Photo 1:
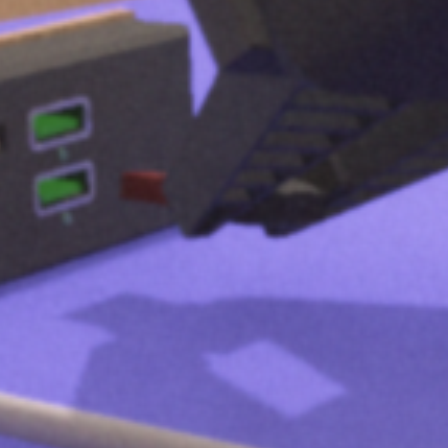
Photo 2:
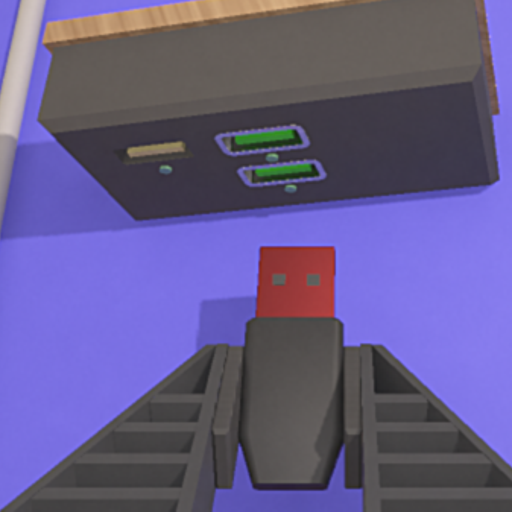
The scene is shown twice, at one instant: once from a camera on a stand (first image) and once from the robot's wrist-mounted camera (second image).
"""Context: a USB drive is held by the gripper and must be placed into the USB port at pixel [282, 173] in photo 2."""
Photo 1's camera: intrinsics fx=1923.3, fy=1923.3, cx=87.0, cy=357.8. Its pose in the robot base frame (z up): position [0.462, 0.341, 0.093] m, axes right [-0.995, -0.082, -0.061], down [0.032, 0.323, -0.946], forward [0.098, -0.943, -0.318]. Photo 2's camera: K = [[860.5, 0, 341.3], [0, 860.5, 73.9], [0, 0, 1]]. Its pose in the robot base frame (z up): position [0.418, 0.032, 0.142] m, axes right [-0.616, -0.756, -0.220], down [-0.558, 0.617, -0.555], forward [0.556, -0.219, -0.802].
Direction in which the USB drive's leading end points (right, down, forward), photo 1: [-0.72, -0.16, 0.68]
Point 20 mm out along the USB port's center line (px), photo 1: (149, 202)
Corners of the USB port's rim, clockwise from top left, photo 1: (37, 181), (88, 166), (90, 195), (39, 211)
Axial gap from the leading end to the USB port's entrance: 15.3 mm
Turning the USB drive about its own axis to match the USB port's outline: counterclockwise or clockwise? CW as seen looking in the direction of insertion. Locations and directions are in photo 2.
Counterclockwise
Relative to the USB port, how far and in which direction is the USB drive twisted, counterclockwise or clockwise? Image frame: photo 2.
It's twisted 12.7° clockwise.
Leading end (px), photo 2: (297, 251)
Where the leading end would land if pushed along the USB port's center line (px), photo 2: (300, 167)
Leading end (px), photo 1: (143, 186)
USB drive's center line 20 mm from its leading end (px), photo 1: (234, 198)
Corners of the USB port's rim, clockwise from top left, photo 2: (241, 170), (314, 162), (321, 176), (251, 184)
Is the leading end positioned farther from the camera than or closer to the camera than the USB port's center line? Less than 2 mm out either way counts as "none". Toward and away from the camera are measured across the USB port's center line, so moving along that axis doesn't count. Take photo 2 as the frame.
Closer
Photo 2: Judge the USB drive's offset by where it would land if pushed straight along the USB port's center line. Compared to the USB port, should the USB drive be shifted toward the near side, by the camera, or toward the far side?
Toward the far side, 2.5 mm.
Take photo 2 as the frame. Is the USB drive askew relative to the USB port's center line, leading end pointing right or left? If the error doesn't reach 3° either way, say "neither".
neither
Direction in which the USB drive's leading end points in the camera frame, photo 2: [0.00, -0.81, 0.58]
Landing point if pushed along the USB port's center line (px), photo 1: (78, 175)
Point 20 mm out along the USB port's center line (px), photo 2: (277, 284)
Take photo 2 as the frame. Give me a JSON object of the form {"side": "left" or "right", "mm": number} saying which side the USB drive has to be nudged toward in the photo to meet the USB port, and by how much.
{"side": "left", "mm": 3.1}
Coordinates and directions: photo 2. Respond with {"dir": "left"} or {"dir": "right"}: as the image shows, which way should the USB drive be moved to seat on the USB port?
{"dir": "left"}
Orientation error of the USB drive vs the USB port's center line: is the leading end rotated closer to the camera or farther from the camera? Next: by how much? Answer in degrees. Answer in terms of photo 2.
1.1° farther
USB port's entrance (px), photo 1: (64, 188)
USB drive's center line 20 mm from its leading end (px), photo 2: (293, 378)
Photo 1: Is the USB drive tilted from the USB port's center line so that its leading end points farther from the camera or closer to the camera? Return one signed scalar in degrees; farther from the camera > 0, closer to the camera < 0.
0.2
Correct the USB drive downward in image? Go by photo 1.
Yes
